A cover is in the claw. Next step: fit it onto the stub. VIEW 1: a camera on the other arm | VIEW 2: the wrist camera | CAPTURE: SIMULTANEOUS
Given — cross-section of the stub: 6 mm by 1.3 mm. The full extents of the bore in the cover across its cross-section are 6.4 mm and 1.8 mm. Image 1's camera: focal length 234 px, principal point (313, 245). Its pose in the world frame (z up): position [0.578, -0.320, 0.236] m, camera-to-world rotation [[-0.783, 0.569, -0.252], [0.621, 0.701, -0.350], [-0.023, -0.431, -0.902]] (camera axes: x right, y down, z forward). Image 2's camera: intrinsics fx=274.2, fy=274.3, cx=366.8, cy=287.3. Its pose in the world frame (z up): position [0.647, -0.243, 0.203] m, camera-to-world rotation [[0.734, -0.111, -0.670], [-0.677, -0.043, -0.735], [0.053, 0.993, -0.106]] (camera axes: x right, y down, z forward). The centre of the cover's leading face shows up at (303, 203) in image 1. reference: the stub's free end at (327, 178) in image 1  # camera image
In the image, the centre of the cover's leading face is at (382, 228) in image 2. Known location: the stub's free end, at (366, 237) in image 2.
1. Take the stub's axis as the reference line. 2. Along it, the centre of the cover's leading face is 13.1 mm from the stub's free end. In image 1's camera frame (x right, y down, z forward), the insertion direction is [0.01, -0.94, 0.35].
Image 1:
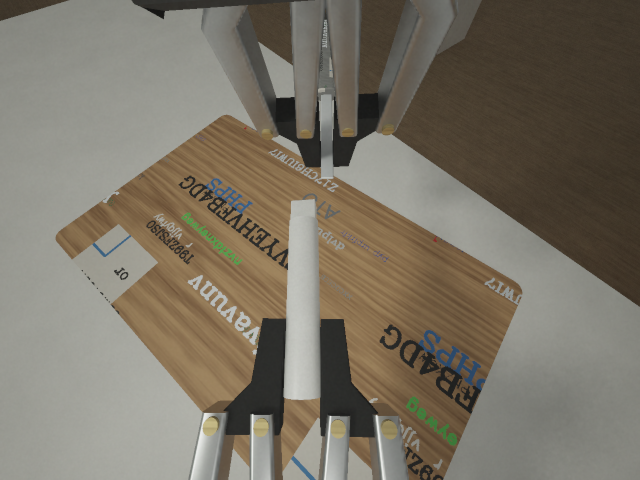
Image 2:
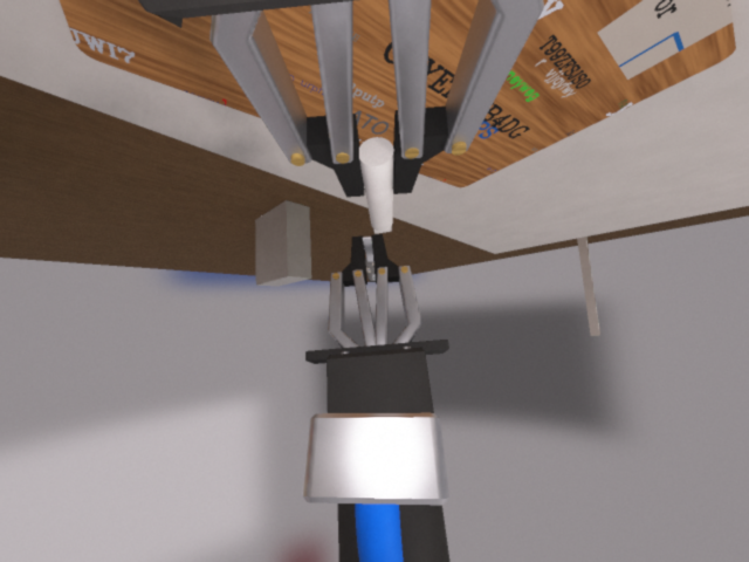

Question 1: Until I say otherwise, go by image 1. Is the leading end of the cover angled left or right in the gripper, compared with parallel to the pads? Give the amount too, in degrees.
left, 1°
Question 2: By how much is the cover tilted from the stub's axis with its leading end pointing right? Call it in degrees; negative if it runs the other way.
-1
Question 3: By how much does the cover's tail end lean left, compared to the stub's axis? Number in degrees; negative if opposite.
-1
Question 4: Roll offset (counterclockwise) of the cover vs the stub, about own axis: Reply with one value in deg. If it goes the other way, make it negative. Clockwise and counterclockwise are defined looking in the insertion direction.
3
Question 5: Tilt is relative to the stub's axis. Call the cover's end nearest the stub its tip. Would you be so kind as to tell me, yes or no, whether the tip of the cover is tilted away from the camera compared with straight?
Yes
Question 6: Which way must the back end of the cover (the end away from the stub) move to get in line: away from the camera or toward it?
Away from the camera
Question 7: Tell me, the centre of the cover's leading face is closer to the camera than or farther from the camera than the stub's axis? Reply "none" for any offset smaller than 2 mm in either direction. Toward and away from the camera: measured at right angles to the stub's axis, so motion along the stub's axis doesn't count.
none
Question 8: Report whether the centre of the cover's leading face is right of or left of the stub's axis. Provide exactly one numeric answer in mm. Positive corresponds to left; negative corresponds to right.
10.6
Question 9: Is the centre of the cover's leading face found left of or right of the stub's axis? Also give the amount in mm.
left, 10.6 mm
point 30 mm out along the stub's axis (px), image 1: (327, 237)
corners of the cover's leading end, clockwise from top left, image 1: (290, 200), (314, 198), (316, 206), (293, 207)
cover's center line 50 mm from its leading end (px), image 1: (303, 318)
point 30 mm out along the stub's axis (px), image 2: (363, 218)
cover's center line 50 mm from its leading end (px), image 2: (378, 187)
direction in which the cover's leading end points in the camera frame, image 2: [0.09, 0.15, 0.99]
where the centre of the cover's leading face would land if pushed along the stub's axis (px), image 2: (382, 236)
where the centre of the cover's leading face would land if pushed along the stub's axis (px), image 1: (304, 179)
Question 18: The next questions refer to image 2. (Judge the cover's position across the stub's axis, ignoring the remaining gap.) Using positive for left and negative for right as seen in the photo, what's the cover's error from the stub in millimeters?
-10.6 mm
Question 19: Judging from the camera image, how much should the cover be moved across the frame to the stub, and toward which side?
10.6 mm toward the left
